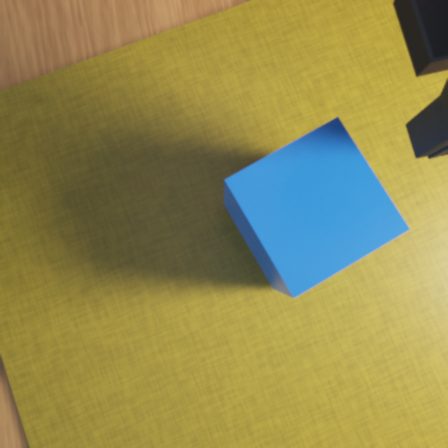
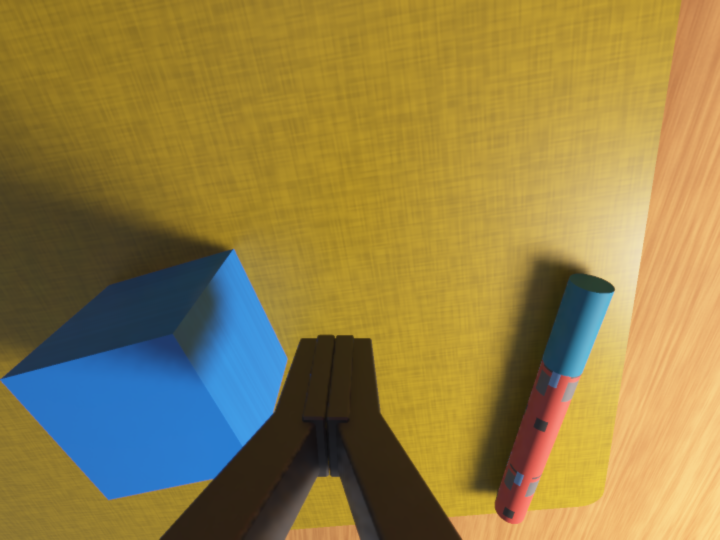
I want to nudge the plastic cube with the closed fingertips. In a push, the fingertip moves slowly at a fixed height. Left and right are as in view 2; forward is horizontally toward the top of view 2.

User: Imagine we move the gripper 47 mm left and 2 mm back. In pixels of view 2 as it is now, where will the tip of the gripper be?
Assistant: (187, 363)

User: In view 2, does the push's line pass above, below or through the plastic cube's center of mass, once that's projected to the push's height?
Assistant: Above it

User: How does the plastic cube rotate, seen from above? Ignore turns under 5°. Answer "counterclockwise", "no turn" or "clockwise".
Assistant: counterclockwise
